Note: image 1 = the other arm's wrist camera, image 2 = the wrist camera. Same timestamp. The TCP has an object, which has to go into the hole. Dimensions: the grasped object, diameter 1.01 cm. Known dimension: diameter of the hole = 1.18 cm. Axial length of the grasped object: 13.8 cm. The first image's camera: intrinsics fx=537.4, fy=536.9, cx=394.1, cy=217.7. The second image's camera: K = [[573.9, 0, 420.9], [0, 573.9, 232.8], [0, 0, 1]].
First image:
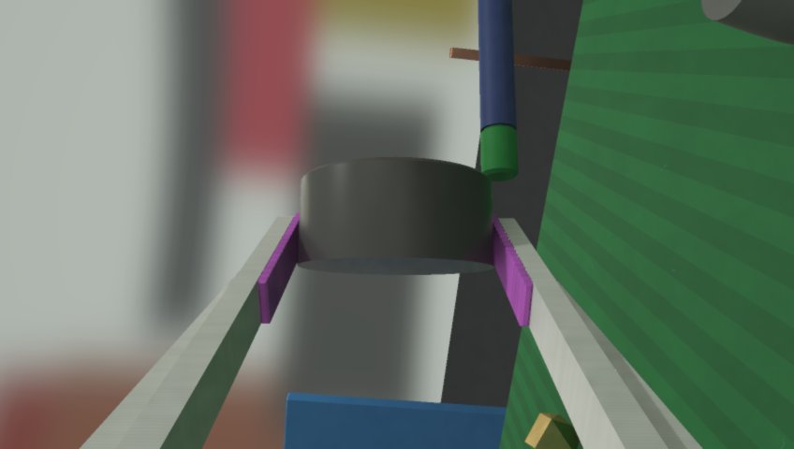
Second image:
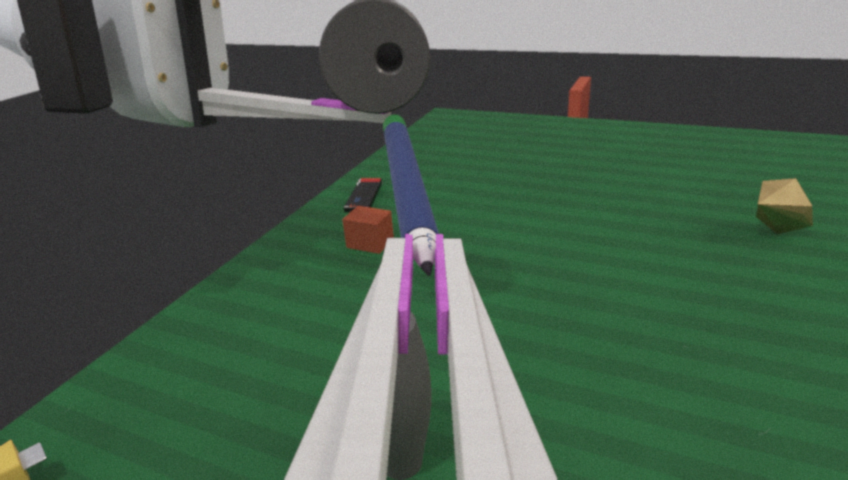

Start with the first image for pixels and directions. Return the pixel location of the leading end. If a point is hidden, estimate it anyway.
(499, 177)
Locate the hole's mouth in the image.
(396, 189)
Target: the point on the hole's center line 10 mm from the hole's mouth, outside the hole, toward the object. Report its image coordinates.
(397, 153)
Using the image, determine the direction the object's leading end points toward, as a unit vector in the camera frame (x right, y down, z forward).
[-0.02, 0.97, -0.24]
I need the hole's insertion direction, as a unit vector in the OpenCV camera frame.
[-0.01, 0.98, -0.18]
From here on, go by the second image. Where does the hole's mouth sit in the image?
(389, 59)
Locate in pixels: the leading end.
(394, 125)
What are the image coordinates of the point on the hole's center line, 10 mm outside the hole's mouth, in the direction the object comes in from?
(389, 62)
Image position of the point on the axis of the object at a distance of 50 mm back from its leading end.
(401, 159)
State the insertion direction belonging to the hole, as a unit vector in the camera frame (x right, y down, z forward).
[-0.04, -0.42, 0.91]
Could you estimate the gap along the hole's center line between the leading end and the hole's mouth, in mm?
4.0 mm
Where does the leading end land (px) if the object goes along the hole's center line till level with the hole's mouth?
(394, 123)
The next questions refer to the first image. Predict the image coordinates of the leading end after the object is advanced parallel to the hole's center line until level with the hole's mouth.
(500, 191)
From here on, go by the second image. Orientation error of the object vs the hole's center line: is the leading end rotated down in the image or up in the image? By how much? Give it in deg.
up, 0.5°
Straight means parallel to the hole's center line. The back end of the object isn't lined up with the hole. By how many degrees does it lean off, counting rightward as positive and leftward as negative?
+3.3°
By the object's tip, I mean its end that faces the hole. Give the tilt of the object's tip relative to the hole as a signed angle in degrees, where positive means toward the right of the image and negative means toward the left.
-3.3°
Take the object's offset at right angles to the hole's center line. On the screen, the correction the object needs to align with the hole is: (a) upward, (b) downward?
(a) upward
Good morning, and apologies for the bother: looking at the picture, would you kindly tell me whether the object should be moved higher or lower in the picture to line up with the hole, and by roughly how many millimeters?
Higher, by 28.3 mm
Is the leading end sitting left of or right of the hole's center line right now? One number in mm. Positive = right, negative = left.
1.4
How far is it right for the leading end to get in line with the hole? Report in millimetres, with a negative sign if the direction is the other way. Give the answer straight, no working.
-1.4
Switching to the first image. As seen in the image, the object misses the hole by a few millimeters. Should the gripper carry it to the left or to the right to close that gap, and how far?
To the left, 27.9 mm
